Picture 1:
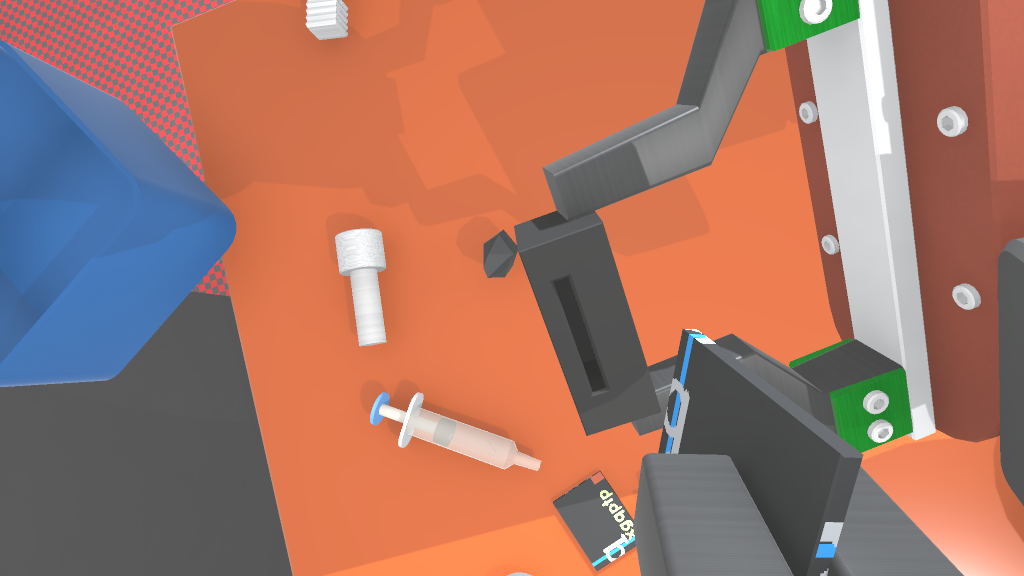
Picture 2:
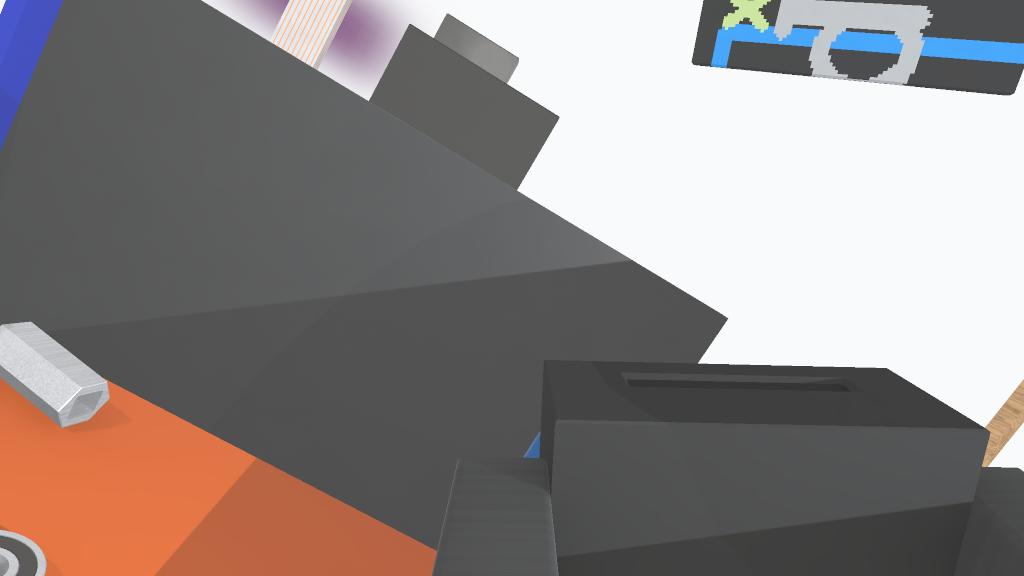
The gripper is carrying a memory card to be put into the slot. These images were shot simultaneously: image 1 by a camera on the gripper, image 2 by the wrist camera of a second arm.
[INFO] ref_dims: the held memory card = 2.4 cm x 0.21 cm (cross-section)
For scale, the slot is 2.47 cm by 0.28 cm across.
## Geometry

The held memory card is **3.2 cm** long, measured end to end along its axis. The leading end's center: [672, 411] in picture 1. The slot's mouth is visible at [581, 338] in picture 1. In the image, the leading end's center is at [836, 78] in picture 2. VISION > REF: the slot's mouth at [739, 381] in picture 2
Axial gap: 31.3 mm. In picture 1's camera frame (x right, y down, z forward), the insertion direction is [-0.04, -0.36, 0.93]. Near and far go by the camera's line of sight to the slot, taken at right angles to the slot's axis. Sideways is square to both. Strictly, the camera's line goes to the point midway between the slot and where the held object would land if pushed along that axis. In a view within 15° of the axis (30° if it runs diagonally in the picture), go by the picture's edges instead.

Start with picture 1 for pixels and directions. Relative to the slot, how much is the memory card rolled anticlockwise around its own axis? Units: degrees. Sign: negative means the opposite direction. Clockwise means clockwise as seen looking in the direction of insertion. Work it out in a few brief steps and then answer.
Across its leading end, its midline runs from [657, 487] to [689, 328]
Matched to the slot, that would run from [695, 480] to [649, 335]
So it's rolled about 27° clockwise
Final answer: -27

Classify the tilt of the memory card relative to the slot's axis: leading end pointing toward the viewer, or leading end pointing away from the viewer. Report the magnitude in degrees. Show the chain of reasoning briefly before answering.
If it were straight, the memory card would be seen about 37° from end-on
It's seen about 35° from end-on
Its back end leans 37 - 35 = 2° toward the viewer, so its leading end points away from the viewer
Final answer: Away, 2 degrees

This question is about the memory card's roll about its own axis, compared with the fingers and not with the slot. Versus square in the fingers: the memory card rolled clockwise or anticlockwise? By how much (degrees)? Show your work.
Across its leading end, its midline runs from [657, 487] to [689, 328]
Square in the fingers, that would run from [664, 487] to [681, 328]
So it's rolled about 5° clockwise
Final answer: Clockwise, 5 degrees

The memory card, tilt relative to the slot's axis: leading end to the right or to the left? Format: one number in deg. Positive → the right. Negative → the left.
-7
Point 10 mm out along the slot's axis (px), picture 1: [590, 363]
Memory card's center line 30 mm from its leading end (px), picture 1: [804, 563]
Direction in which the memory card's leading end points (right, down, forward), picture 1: [-0.13, -0.26, 0.96]
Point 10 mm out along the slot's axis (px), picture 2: [751, 295]
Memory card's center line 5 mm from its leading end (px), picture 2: [854, 13]
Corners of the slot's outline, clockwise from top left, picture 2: [627, 374], [842, 379], [856, 389], [632, 384]
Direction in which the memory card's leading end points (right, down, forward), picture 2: [-0.10, 0.93, 0.36]
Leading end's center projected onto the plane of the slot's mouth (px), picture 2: [782, 417]
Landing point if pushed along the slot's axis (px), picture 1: [623, 319]
